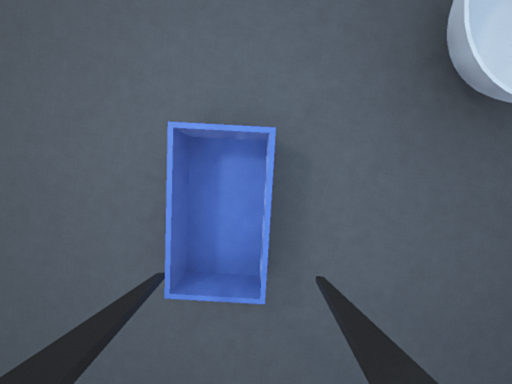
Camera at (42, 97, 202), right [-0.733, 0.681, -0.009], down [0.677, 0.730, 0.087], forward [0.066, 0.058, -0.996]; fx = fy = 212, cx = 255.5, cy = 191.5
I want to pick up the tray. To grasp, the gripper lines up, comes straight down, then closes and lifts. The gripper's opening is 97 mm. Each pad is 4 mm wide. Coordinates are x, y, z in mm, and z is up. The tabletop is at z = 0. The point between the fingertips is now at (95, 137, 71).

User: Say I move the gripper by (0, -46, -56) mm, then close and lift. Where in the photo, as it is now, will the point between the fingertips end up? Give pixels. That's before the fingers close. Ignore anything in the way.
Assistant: (210, 210)

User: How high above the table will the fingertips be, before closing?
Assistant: 15 mm

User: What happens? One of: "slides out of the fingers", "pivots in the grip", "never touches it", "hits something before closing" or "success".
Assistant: hits something before closing

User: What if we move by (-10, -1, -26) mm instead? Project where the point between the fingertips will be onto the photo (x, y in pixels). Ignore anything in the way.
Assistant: (252, 250)

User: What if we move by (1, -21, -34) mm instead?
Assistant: (224, 238)
